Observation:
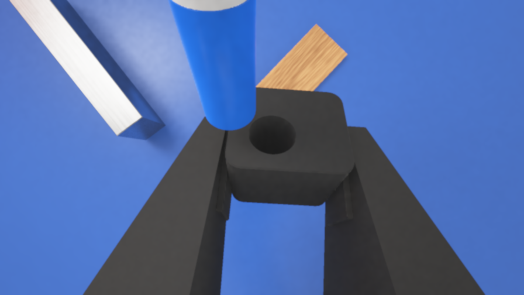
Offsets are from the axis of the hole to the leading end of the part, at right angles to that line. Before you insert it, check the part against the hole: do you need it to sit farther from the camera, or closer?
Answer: Farther
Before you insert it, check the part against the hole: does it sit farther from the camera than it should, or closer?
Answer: Closer
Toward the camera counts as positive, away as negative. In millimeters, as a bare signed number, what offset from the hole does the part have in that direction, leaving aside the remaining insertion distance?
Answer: 1.5
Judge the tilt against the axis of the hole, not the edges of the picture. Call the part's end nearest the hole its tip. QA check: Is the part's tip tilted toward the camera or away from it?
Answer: The tip is tilted 4° away from the camera.
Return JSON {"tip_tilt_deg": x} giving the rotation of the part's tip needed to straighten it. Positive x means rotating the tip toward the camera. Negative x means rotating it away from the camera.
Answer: {"tip_tilt_deg": 4}
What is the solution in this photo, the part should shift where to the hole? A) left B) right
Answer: B
